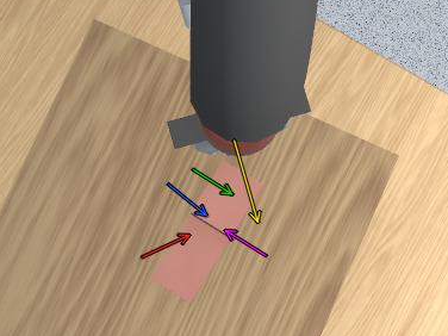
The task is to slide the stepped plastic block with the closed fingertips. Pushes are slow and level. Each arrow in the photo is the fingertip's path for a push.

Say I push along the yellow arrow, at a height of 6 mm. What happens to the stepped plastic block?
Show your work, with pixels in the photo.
The push goes from [234, 140] to [257, 221].
In the photo, it goes mostly down.
The center of mass is at [213, 222].
The push's line passes right of the center of mass.
Pushing down, right of the center of mass, turns it clockwise.
Answer: It slides, and turns clockwise by about 30° (seen from above).
